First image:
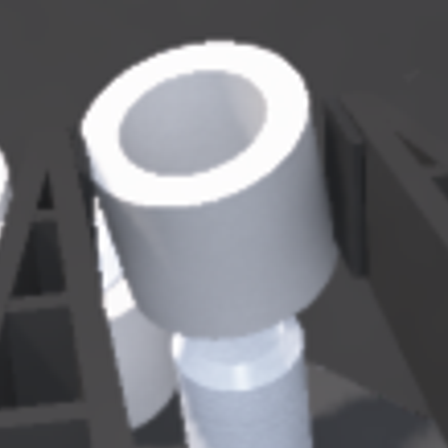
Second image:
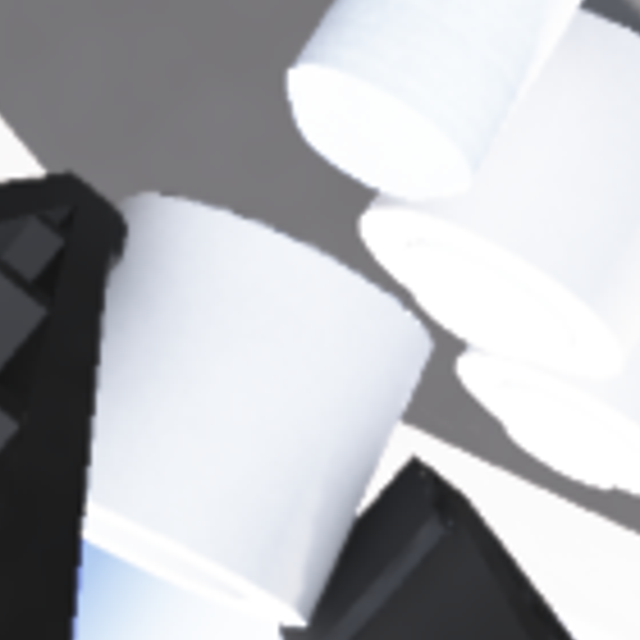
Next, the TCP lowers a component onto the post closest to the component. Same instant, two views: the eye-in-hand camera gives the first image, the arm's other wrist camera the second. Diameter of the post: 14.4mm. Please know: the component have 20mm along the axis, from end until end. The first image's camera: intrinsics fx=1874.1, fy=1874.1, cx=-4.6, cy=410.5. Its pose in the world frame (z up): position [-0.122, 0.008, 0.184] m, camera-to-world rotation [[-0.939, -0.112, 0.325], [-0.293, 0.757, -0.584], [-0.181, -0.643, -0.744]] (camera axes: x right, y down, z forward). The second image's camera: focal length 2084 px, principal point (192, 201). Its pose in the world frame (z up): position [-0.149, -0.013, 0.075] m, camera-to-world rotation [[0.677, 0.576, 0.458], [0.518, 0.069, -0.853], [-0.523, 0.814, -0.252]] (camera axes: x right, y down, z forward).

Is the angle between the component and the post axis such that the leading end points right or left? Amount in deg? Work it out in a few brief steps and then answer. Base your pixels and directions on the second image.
Leading end at (276, 275)
20 mm back along its center line: (146, 547)
If it were straight, that would be at (117, 530)
The difference has a component of 33.8 px right
At about 15.53 px/mm, that's 33.8 / 15.53 = 2.2 mm
Its rear end leans asin(2.2 / 20) = 6° that way, so its leading end points left
Final answer: left, 6°
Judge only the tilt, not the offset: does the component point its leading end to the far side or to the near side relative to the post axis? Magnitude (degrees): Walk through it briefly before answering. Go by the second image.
If it were straight, the component would be seen about 76° from end-on
It's seen about 76° from end-on
Its rear end leans 76 - 76 = 0°
Final answer: 0°
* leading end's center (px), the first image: (231, 259)
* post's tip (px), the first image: (235, 330)
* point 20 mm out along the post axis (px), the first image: (218, 198)
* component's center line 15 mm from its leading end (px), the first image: (202, 159)
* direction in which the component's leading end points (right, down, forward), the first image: [0.29, 0.61, 0.74]
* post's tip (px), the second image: (362, 154)
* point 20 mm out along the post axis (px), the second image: (209, 401)
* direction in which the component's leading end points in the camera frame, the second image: [0.43, -0.87, 0.25]
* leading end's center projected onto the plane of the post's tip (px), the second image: (353, 151)
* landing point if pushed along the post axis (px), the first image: (239, 324)
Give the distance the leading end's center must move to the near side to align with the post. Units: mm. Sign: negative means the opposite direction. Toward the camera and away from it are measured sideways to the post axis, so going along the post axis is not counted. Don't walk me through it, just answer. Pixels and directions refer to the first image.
+0.7
